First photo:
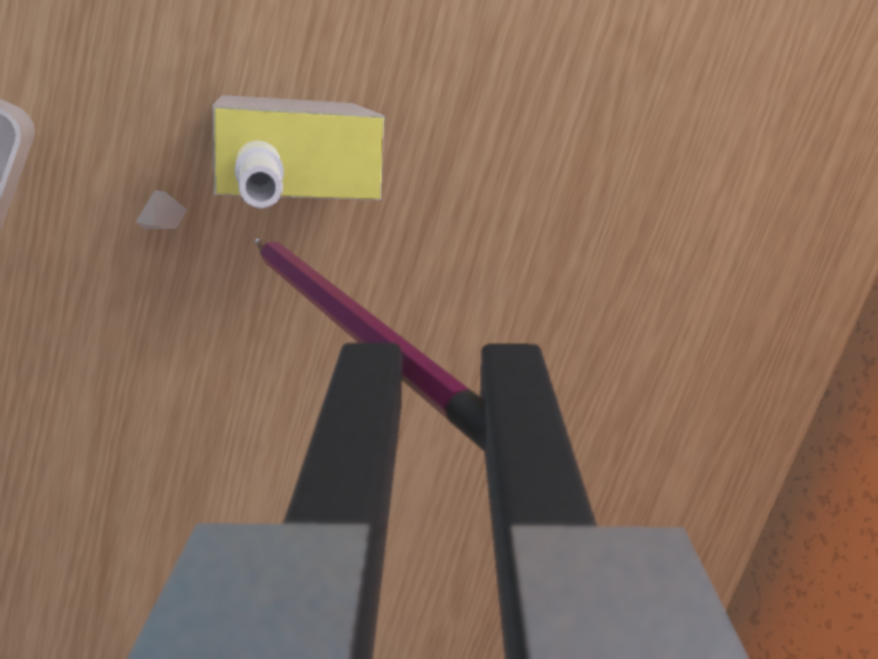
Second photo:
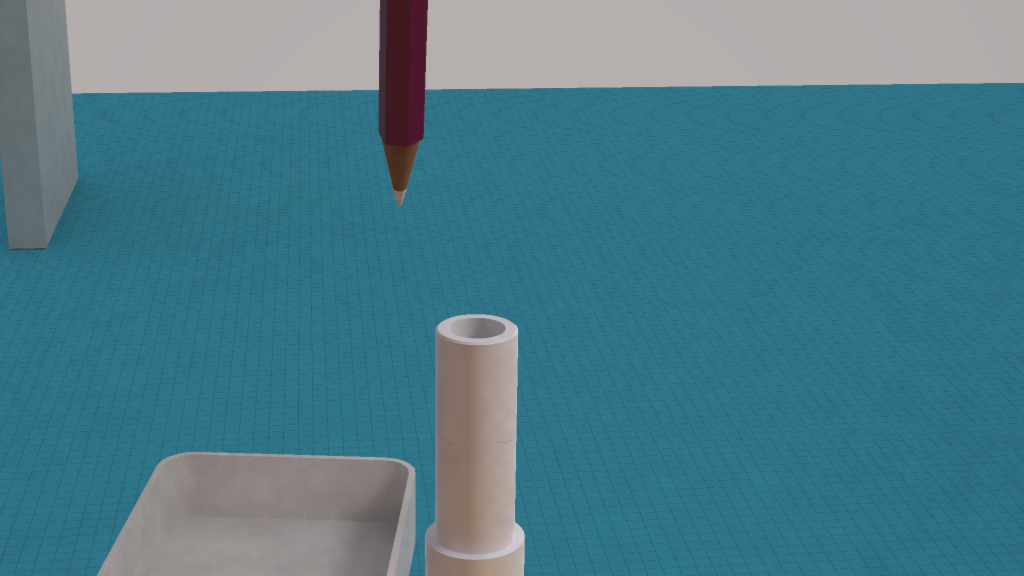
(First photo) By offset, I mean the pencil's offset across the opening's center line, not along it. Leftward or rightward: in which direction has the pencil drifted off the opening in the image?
Leftward
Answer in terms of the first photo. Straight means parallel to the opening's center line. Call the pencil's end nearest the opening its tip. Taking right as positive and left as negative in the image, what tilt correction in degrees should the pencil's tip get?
18°
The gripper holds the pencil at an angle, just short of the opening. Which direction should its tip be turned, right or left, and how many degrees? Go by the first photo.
Right, 18 degrees
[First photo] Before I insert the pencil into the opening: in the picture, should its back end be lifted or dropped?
Lifted
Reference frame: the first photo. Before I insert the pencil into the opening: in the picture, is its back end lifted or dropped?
Dropped
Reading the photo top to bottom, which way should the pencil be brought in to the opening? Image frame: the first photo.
Toward the top
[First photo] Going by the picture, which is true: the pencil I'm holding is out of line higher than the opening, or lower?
lower
